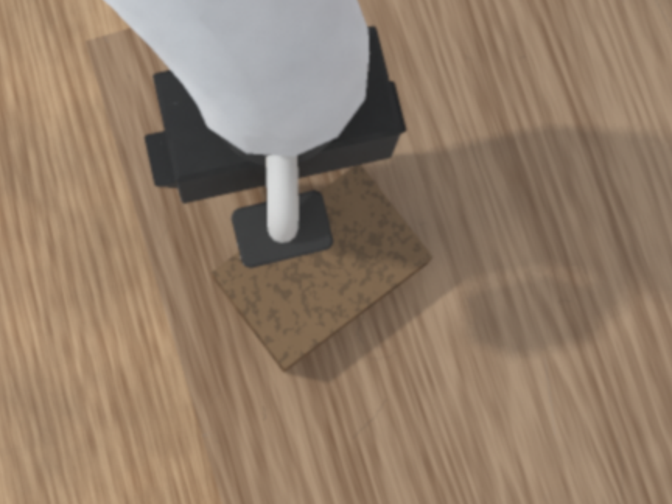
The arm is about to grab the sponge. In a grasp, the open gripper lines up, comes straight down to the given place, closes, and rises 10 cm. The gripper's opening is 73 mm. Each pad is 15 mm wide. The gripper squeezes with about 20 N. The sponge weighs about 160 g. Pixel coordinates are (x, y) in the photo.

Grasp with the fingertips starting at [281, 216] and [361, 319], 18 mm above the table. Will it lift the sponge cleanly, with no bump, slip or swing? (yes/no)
yes
